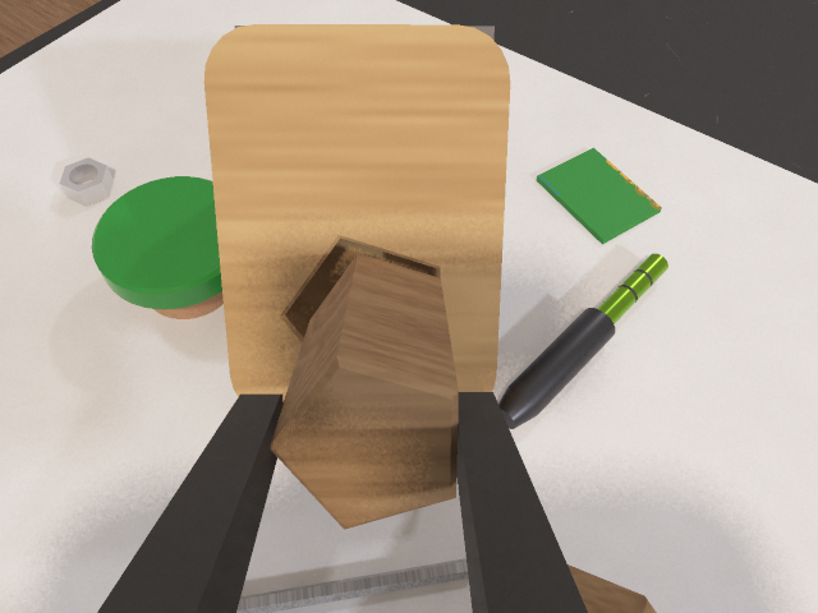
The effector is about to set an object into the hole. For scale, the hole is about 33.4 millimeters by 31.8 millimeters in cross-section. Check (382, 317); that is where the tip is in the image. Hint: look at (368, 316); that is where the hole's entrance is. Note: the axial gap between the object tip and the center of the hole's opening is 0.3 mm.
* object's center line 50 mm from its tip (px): (373, 440)
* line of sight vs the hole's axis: 20.8 deg
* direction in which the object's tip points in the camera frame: [-0.01, -0.35, 0.94]
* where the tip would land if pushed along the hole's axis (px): (382, 316)

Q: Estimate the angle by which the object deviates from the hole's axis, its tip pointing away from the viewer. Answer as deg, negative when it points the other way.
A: -0.5

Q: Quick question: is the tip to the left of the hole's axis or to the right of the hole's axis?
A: right

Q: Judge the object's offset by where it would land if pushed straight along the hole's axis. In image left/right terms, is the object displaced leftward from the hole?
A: No

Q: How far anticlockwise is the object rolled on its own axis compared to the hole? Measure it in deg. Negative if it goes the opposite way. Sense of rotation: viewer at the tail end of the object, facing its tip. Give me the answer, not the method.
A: 0.5
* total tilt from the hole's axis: 0.5 deg
